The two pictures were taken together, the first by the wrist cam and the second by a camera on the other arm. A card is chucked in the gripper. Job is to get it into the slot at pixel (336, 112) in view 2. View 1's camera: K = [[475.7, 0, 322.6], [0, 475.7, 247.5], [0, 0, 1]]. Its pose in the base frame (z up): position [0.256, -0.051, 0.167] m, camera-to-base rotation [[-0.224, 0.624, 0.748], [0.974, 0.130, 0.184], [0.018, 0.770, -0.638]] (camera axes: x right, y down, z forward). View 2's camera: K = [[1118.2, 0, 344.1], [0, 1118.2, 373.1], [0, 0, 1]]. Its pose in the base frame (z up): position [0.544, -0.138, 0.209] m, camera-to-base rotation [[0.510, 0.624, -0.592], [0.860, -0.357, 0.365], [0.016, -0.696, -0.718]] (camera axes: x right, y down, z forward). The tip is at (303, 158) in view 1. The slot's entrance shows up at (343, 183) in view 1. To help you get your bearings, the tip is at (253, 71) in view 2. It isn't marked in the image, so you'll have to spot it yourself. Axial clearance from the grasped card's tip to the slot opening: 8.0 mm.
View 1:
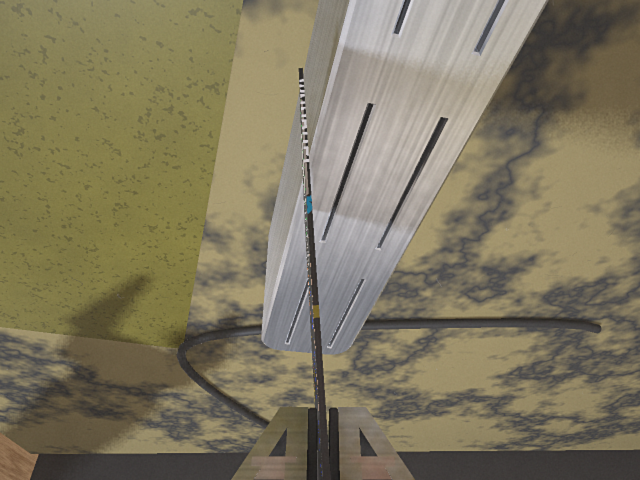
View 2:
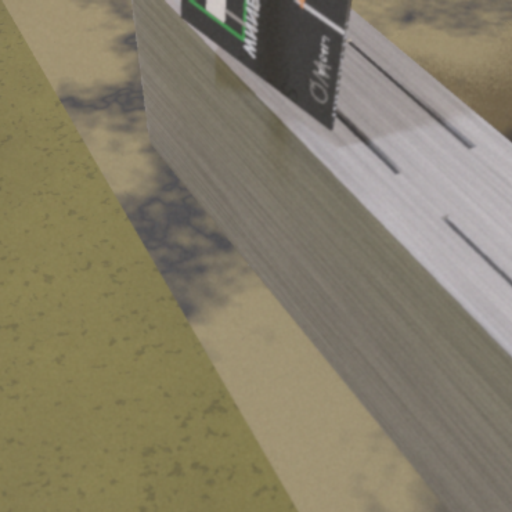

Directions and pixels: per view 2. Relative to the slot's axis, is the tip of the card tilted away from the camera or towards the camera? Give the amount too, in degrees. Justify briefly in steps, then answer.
If it were straight, the card would be seen about 59° from end-on
It's seen about 56° from end-on
Its rear end leans 59 - 56 = 3° towards the camera, so its tip points away from the camera
Final answer: away, 3°
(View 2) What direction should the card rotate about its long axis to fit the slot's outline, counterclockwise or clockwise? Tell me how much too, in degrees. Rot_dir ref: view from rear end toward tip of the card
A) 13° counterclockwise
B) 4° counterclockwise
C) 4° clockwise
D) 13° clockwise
D
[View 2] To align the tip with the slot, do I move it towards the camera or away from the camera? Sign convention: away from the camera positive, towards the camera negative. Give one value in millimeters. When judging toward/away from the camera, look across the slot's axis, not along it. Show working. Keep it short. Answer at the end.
View 2: tip at (253, 71), slot at (336, 112)
View 1: tip at (303, 158), slot at (343, 183)
Let g be the gap along the axis, d the offset away from view 2's camera, and s the offset to the right in view 2
s ≈ -19.2 mm
In view 2 it looks 8.9 mm out along the axis: 0.84 g + 0.54 d + 0.02 s = 8.9
In view 1 it looks -7.2 mm out along the axis: 0.68 g - 0.51 d + 0.53 s = -7.2
Solving: g = 8.0 mm, d = 4.8 mm
Final answer: -4.8
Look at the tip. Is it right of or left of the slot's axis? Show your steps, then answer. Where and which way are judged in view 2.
Tip at (253, 71), slot at (336, 112)
Gap along the axis ≈ 8.0 mm
Pushed straight in, it lands at (254, 101)
Its miss has a component of 81.2 px left
Scale that way ≈ 4.23 px/mm
Offset = 81.2 / 4.23 = 19.2 mm
Final answer: left
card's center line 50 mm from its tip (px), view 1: (314, 340)
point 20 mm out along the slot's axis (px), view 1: (347, 234)
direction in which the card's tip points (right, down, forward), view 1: [-0.07, -0.83, 0.55]
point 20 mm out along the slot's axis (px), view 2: (337, 34)
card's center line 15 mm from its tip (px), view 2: (257, 14)
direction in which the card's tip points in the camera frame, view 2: [-0.13, 0.66, 0.74]
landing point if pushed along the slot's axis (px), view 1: (304, 138)
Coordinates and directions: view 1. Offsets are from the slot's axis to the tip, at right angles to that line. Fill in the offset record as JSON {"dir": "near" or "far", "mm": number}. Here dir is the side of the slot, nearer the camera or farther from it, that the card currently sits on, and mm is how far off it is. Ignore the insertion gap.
{"dir": "near", "mm": 16.6}
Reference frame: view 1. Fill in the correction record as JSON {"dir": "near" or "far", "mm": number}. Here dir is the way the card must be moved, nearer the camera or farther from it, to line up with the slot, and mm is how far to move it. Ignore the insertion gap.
{"dir": "far", "mm": 16.6}
